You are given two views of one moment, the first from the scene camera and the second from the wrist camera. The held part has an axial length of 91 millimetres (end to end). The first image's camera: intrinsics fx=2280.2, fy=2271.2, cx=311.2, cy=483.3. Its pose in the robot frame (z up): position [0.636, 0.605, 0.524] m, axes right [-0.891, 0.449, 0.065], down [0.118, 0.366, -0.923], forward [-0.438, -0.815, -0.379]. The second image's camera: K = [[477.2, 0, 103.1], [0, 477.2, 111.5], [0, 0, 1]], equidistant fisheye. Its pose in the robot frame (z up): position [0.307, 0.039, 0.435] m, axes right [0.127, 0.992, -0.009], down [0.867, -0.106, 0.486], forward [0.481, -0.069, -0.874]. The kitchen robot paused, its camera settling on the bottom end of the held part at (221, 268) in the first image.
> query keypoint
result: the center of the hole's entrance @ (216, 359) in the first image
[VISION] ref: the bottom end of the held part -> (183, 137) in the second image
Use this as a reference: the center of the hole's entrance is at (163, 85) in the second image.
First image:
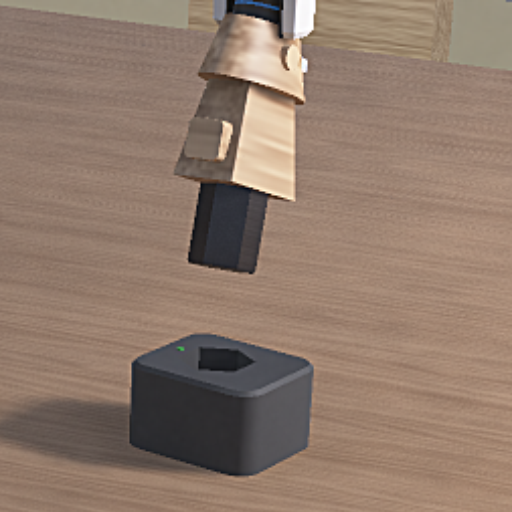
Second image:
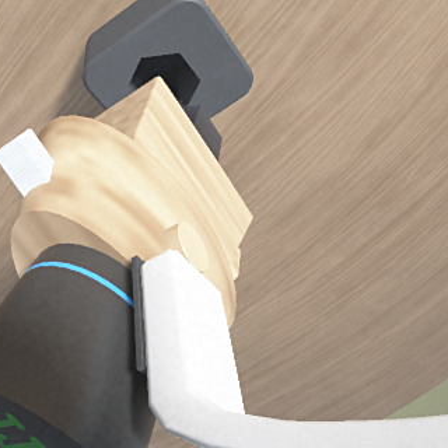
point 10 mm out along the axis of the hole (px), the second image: (167, 101)
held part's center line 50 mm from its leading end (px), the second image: (138, 240)
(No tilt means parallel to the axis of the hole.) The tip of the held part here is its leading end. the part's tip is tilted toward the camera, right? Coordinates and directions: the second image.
no
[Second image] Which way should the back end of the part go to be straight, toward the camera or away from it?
Away from the camera, by 17.0°.
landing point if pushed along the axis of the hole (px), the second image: (170, 87)
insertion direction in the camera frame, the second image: [0.01, -0.49, 0.87]
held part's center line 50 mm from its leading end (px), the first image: (251, 92)
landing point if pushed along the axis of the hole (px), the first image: (216, 362)
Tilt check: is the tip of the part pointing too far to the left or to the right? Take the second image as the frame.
right
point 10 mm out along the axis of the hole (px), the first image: (218, 326)
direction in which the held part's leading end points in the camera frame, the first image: [-0.17, 0.98, 0.04]
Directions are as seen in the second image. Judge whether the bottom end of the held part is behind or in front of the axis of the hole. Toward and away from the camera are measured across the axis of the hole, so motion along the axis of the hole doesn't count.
behind
